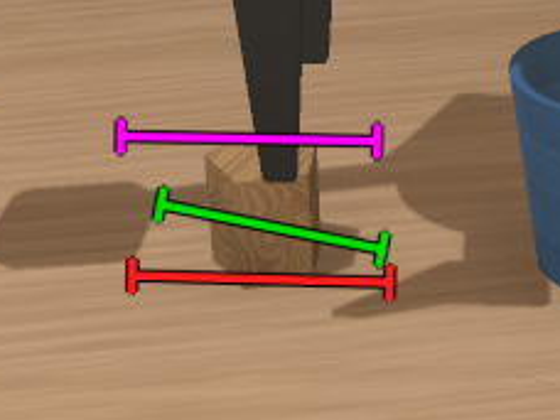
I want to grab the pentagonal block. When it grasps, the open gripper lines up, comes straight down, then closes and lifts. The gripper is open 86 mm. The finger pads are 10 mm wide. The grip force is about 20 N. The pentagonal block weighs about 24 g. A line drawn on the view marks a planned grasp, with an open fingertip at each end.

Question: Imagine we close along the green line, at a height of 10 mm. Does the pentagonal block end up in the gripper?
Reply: Yes
